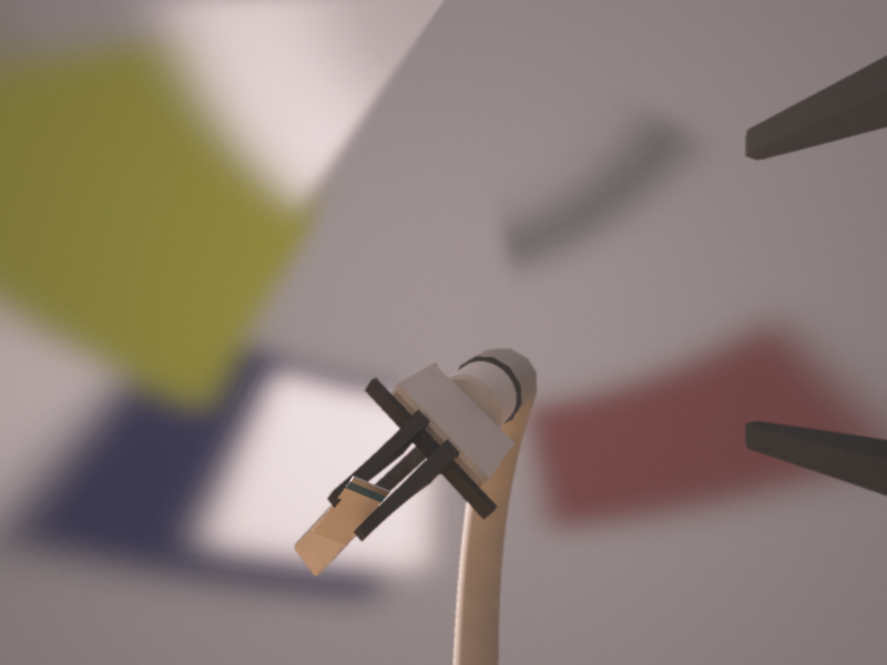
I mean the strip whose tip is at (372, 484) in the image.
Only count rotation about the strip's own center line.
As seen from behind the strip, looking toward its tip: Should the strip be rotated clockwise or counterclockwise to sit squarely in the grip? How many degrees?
Counterclockwise, 31°
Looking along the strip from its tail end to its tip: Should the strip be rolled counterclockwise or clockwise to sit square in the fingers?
Counterclockwise
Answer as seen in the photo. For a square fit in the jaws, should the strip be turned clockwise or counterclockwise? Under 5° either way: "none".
Clockwise
